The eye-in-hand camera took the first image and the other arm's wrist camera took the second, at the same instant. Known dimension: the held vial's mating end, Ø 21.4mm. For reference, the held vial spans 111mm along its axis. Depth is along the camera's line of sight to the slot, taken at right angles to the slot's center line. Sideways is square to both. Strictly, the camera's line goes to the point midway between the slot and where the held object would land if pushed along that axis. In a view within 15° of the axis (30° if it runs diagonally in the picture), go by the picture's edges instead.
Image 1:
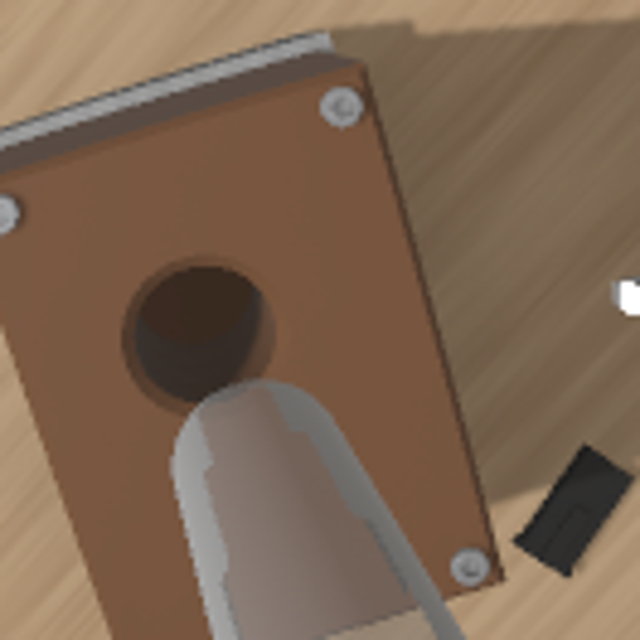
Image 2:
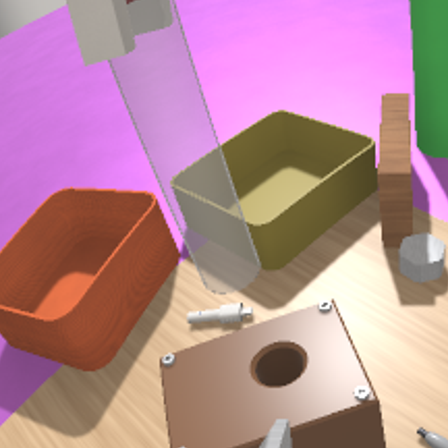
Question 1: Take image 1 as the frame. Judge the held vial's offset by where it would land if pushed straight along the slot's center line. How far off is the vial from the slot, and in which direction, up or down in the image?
4.3 mm down
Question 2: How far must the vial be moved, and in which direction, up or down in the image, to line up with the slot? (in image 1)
4.3 mm up
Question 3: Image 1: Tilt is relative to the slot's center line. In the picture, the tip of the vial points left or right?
left
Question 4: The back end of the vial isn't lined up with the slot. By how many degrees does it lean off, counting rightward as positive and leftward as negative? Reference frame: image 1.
+2°
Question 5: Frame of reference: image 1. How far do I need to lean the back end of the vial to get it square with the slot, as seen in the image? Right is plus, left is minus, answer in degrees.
-2°
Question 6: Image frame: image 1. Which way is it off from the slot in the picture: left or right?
Right
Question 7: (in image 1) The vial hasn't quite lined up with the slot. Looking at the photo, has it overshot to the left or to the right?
It has overshot to the right.
